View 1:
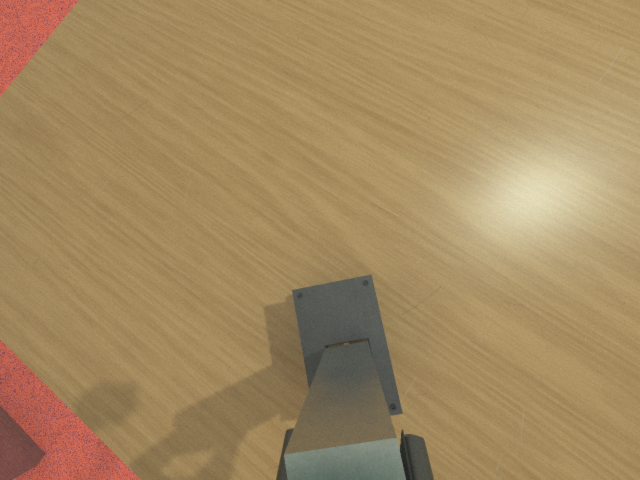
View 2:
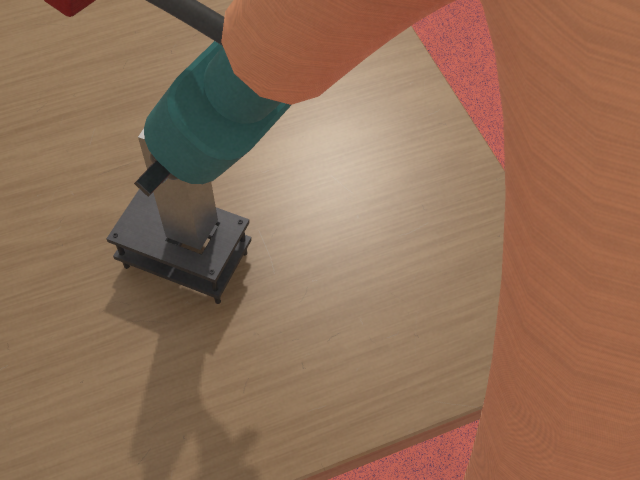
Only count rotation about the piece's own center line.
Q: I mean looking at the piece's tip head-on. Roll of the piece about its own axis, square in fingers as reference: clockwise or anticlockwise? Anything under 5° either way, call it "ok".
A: Clockwise
